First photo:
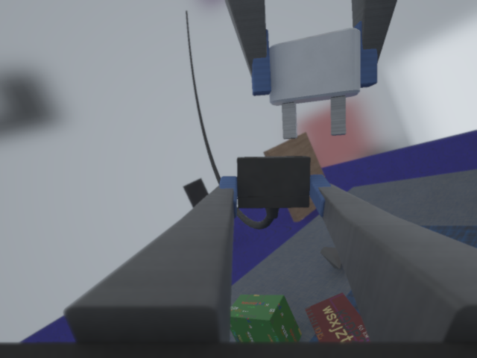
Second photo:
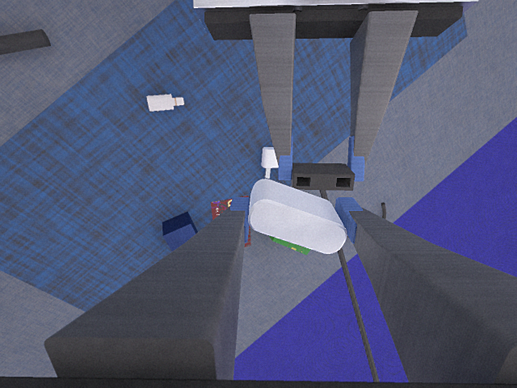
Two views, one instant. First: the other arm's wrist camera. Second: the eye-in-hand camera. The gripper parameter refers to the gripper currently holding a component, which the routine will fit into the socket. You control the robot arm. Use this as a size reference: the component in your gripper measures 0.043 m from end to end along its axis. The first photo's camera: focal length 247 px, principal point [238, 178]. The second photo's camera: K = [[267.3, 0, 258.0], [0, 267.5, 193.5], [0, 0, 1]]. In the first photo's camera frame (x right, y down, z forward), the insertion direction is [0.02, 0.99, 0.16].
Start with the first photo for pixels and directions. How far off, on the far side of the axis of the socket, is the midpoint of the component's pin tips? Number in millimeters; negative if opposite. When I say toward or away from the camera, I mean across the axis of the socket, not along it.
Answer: 5.0

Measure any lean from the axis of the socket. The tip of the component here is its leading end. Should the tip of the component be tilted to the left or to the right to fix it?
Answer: The tip should be tilted to the left.

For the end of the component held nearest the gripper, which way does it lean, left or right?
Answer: left

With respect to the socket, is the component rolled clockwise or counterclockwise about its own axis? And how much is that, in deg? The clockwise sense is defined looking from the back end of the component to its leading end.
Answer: clockwise, 20 deg

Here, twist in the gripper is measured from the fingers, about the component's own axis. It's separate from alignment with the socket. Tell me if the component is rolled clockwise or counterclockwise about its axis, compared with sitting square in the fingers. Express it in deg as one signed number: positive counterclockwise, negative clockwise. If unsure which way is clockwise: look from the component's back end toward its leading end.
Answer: -20

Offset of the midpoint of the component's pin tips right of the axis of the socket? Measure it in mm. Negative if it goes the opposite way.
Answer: 19.0

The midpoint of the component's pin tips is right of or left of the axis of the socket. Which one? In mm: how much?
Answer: right, 19.0 mm
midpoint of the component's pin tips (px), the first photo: [313, 137]
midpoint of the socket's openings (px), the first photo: [272, 156]
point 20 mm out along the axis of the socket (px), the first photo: [272, 113]
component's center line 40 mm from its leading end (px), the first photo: [311, 47]
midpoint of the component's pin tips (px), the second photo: [288, 189]
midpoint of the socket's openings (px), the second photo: [323, 182]
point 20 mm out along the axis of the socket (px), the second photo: [329, 195]
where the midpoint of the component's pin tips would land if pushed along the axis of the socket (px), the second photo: [288, 183]
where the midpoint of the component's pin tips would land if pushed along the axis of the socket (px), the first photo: [313, 155]

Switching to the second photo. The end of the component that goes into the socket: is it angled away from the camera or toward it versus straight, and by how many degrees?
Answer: Toward the camera, 2°
